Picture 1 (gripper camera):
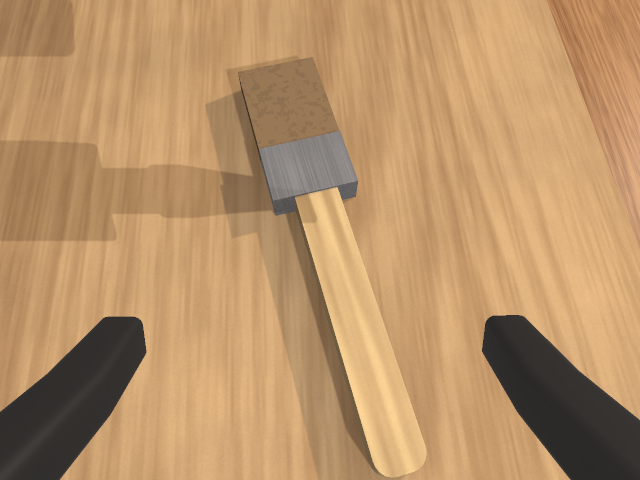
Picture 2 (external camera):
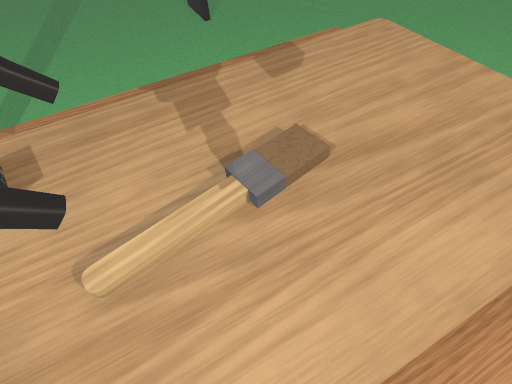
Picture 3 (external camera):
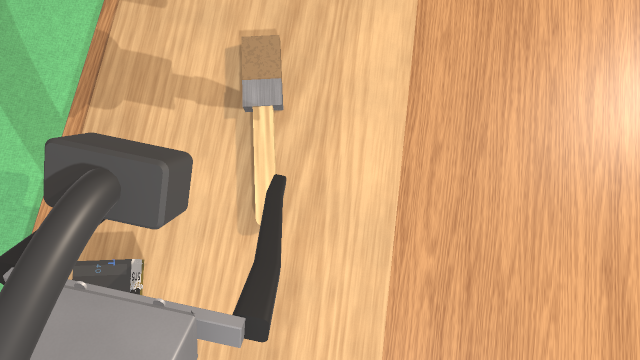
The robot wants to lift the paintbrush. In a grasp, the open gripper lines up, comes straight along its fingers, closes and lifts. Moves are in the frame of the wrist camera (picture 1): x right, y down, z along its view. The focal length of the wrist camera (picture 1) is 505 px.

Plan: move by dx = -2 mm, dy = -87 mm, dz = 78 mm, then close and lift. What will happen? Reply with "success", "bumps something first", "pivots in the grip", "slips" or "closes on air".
closes on air
